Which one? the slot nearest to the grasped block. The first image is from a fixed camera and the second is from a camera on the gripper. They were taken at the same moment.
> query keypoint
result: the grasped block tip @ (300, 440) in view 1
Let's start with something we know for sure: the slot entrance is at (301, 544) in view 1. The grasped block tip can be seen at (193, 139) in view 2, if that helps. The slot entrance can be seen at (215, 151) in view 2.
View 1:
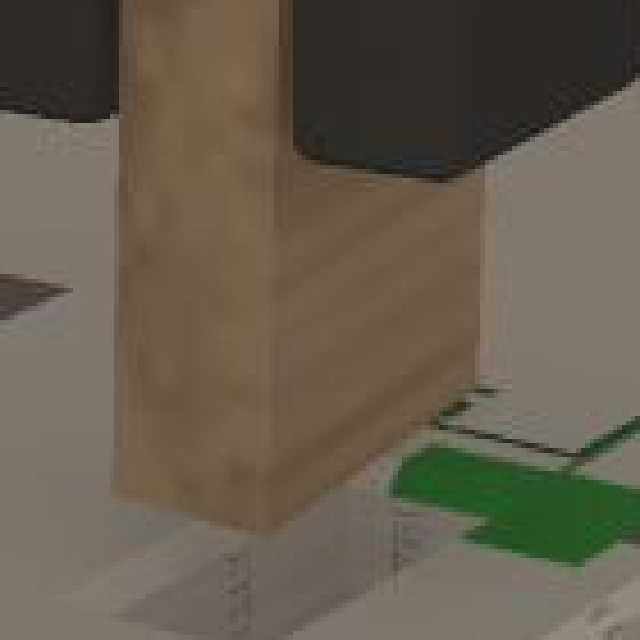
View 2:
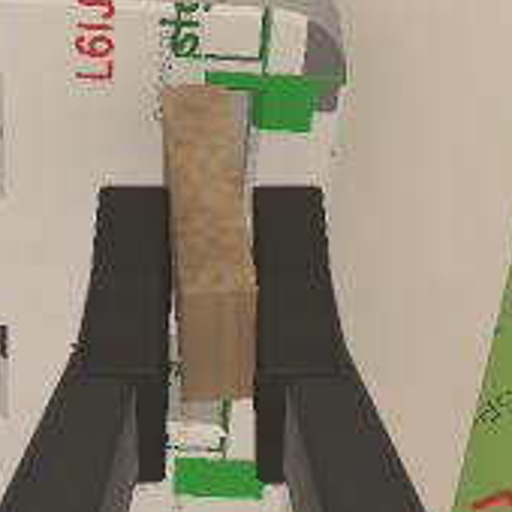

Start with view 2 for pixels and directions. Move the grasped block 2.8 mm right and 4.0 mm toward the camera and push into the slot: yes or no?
No. That move goes the wrong way. Swing the grasped block's rear end 5° left and 3° toward the camera, pivoting on its tip. Turn it 4° clockwise, as seen from its rear end. Move the grasped block 2.8 mm right and 4.0 mm away from the camera. Then push it straight in.
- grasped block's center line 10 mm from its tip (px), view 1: (305, 240)
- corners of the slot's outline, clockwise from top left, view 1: (92, 596), (345, 459), (500, 495), (253, 637)
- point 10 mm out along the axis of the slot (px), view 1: (298, 333)
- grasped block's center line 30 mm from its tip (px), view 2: (212, 295)
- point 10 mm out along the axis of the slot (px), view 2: (215, 195)
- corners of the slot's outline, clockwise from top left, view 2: (185, 92), (254, 96), (242, 207), (177, 203)
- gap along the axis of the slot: 3.0 mm
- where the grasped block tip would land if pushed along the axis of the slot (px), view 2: (193, 126)
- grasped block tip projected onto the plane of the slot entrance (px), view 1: (300, 502)
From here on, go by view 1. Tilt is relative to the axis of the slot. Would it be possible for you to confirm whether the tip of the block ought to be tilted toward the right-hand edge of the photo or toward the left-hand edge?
It ought to be tilted toward the right-hand edge.
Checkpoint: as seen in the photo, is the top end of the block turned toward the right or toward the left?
right
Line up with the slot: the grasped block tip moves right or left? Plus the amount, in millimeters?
0.0 mm
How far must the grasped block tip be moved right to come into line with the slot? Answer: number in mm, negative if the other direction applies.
0.0
